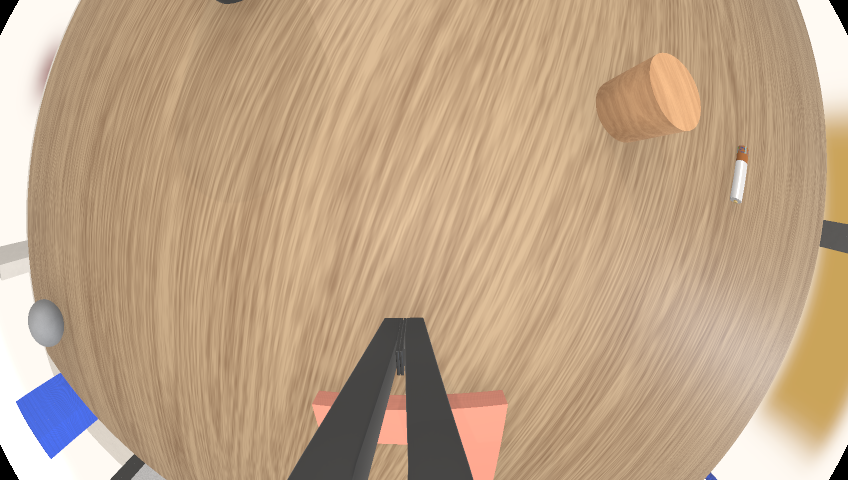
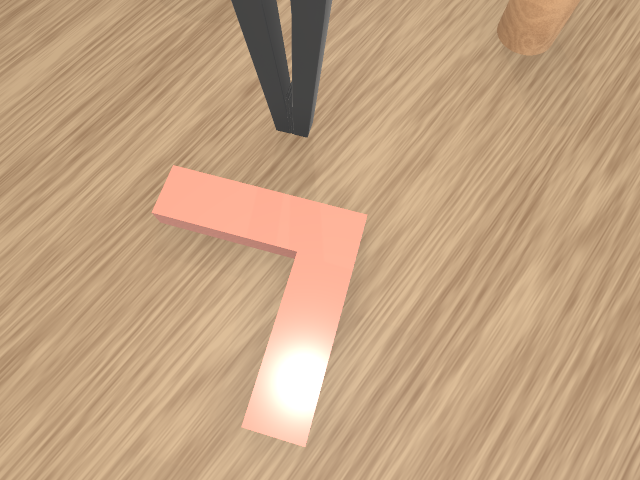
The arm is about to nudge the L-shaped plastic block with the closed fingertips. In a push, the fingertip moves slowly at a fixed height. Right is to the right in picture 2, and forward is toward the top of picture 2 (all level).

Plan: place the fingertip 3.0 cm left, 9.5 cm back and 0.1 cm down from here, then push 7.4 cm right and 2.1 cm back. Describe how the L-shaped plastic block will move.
It slides, and turns counterclockwise by about 25° (seen from above).
